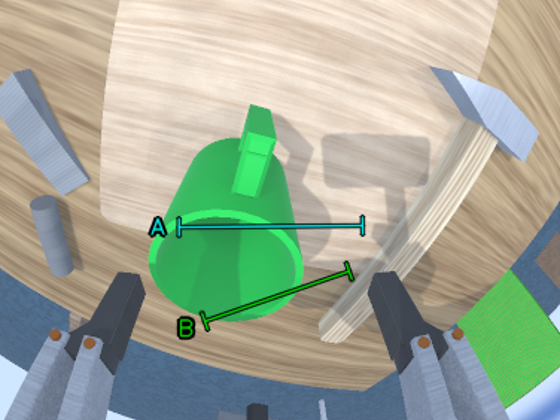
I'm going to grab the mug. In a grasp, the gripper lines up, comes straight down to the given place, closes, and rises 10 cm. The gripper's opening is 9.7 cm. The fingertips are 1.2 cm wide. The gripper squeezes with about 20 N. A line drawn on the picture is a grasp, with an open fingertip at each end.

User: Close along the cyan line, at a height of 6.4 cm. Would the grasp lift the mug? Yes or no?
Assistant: No
